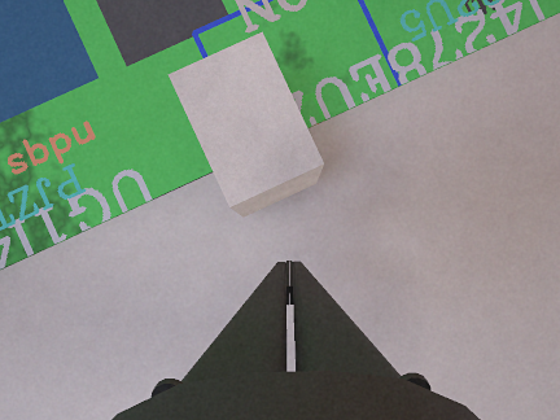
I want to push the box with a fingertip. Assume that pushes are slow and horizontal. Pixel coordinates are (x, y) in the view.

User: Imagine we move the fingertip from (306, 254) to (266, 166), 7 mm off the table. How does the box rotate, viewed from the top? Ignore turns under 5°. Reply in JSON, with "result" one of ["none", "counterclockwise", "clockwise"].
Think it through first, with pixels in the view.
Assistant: In the view, it goes mostly up.
The center of mass is at (251, 136). Projected to the push's height, it's at (255, 146).
The push's line passes through the center of mass.
Pushing up, through the center of mass, slides it with almost no turn.
Answer: {"result": "none"}
